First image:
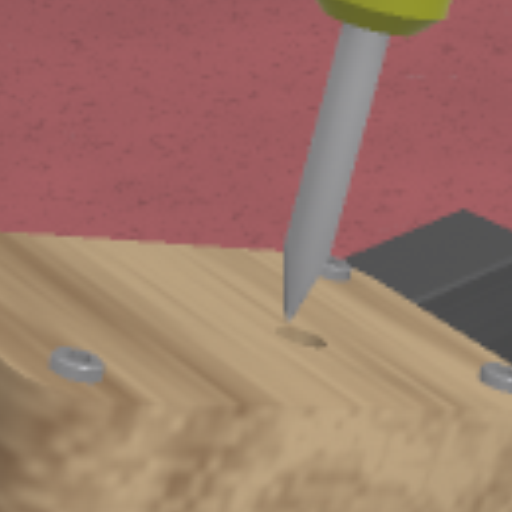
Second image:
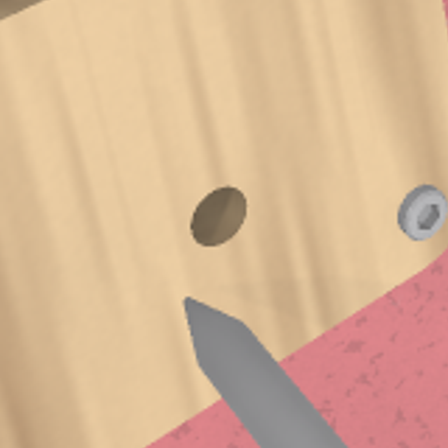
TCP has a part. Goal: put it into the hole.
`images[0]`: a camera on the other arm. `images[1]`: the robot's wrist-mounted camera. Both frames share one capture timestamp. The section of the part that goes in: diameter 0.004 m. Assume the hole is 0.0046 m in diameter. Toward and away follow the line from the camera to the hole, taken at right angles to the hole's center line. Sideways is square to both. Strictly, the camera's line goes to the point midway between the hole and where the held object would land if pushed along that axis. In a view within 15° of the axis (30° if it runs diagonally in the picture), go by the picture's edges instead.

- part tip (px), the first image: [288, 319]
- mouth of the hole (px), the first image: [301, 337]
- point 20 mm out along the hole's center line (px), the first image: [366, 120]
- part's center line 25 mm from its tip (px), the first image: [364, 35]
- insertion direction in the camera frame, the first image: [-0.27, 0.90, 0.35]
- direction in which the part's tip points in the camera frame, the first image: [-0.25, 0.89, 0.38]
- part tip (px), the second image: [187, 300]
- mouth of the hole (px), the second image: [219, 216]
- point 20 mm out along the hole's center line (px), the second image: [364, 361]
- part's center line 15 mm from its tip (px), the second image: [285, 424]
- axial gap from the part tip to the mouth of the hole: 3 mm
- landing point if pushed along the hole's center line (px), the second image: [170, 282]
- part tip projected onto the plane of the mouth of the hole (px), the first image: [279, 348]
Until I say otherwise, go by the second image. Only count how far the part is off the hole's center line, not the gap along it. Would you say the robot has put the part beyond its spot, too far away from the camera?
Yes
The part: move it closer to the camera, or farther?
Closer
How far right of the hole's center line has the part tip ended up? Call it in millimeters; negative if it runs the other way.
-5
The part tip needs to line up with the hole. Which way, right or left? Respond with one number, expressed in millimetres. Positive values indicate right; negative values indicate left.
5
